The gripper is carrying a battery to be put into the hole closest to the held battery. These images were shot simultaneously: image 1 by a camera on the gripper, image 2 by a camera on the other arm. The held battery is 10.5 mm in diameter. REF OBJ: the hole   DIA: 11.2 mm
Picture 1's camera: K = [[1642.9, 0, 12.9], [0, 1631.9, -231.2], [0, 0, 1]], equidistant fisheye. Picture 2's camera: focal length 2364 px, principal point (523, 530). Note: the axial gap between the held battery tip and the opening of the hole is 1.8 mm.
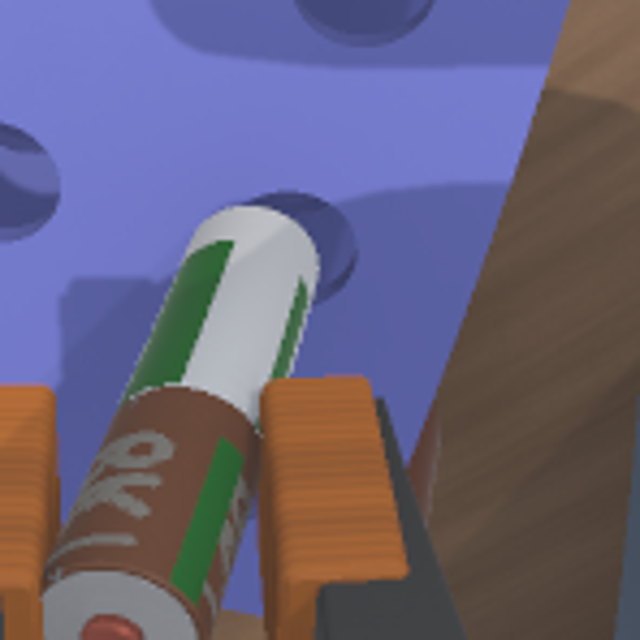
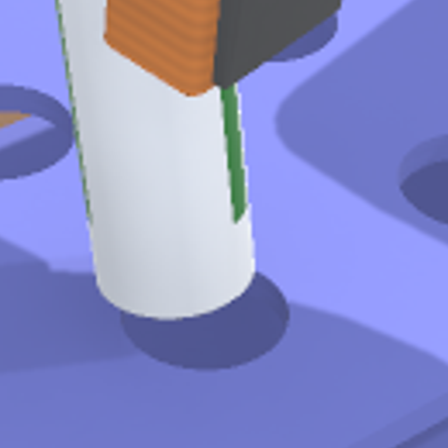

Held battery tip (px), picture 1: (253, 260)
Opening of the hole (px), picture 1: (287, 252)
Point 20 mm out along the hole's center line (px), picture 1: (276, 394)
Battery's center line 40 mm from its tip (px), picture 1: (132, 589)
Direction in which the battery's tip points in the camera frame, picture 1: [0.30, -0.23, 0.93]
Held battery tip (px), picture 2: (176, 275)
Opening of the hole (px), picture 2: (204, 313)
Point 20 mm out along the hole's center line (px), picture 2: (204, 65)
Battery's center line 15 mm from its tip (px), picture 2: (152, 80)
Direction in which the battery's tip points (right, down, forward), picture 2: [0.00, 0.74, 0.67]
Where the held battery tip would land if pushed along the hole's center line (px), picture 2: (176, 295)
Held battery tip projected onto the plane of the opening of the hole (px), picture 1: (255, 249)
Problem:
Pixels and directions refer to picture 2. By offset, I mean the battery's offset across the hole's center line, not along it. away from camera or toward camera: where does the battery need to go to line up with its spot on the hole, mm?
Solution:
toward camera, 2 mm
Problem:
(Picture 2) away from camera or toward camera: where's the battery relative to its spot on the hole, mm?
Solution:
away from camera, 2 mm
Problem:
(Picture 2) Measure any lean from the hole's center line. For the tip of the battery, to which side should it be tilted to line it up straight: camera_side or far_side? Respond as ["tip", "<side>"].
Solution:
["tip", "far_side"]
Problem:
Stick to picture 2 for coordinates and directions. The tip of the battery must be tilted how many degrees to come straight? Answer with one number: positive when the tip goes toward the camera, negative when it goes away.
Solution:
-5°
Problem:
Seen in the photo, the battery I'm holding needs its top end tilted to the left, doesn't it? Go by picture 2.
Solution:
No
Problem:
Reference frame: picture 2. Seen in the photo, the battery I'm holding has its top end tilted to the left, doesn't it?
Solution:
Yes
